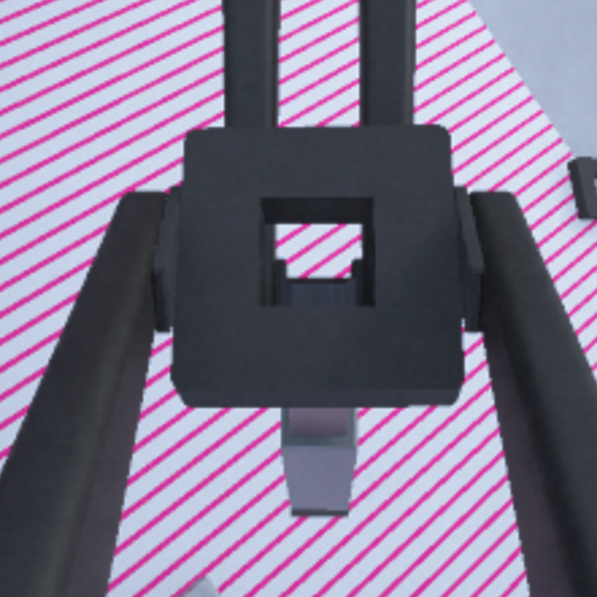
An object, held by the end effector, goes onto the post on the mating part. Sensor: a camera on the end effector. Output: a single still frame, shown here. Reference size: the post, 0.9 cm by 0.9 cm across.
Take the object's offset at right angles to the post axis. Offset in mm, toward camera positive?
-3.7 mm
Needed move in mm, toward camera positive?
3.7 mm
